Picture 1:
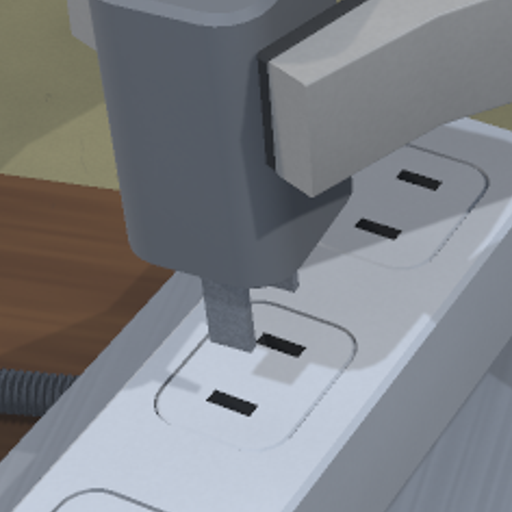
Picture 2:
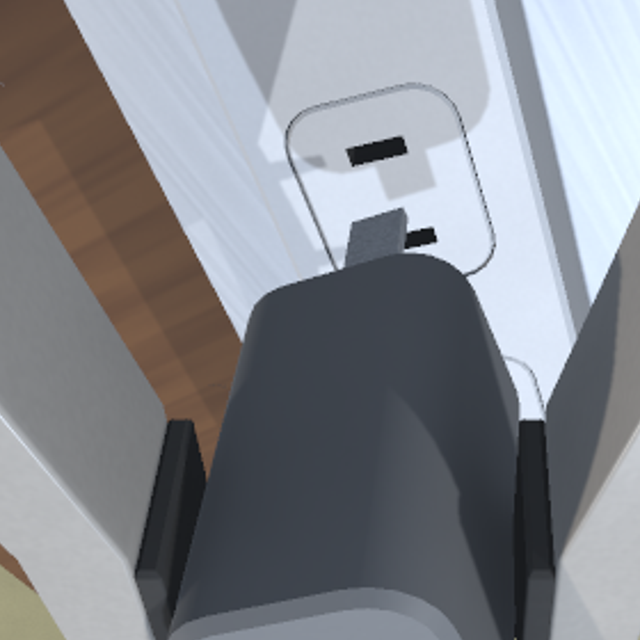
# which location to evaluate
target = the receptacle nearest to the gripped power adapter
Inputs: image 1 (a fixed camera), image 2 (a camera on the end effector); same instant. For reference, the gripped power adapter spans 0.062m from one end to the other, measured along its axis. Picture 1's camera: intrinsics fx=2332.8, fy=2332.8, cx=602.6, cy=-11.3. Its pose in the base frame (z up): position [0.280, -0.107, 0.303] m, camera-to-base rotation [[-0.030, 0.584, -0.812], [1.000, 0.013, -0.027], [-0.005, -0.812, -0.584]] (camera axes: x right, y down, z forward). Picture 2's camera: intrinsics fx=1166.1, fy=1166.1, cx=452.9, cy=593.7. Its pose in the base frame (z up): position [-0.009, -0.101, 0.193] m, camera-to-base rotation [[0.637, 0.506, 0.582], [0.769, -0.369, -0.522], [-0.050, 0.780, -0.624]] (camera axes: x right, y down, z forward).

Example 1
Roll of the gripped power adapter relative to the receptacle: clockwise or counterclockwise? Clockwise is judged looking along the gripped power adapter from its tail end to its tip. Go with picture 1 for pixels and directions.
Counterclockwise
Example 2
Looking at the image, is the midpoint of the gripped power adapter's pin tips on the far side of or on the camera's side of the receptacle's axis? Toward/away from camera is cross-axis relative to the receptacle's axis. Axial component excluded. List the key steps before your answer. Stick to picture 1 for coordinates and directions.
Picture 1: tip at [255, 315], receptacle at [256, 373]
Picture 2: tip at [401, 263], receptacle at [393, 197]
Let g be the gap along the axis, d the offset away from picture 1's camera, and s the offset to the right in picture 1
s ≈ 0.8 mm
In picture 1 it looks 7.9 mm out along the axis: 0.71 g + 0.7 d = 7.9
In picture 2 it looks 7.1 mm out along the axis: 0.54 g - 0.38 d - 0.75 s = 7.1
Solving: g = 13.0 mm, d = -1.9 mm
Final answer: Camera's side
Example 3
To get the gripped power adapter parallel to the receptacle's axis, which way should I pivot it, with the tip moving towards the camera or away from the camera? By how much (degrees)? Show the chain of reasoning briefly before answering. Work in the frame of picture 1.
If it were straight, the gripped power adapter would be seen about 47° from end-on
It's seen about 47° from end-on
Its tail end leans 47 - 47 = 0°
Final answer: 0 deg
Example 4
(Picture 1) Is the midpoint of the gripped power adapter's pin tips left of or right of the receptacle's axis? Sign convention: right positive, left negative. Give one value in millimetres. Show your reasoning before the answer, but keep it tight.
Tip at [255, 315], receptacle at [256, 373]
Gap along the axis ≈ 12.9 mm
Pushed straight in, it lands at [264, 382]
Its miss has a component of 6.0 px right
Scale that way ≈ 7.17 px/mm
Offset = 6.0 / 7.17 = 0.8 mm
Final answer: 0.8
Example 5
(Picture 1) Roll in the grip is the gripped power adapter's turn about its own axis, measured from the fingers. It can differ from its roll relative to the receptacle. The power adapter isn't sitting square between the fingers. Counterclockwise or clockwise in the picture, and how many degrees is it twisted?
Counterclockwise, 20°
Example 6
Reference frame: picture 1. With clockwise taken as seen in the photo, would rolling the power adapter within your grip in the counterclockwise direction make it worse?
Yes
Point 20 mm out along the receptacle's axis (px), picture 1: [243, 269]
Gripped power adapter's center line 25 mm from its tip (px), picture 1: [237, 176]
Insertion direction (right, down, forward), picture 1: [0.01, 0.81, 0.58]
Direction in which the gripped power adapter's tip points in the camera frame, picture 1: [0.01, 0.81, 0.58]
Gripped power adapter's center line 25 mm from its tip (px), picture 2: [382, 409]
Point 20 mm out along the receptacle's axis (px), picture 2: [378, 297]
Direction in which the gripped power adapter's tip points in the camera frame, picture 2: [0.05, -0.78, 0.62]
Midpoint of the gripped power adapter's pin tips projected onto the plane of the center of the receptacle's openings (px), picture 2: [409, 200]
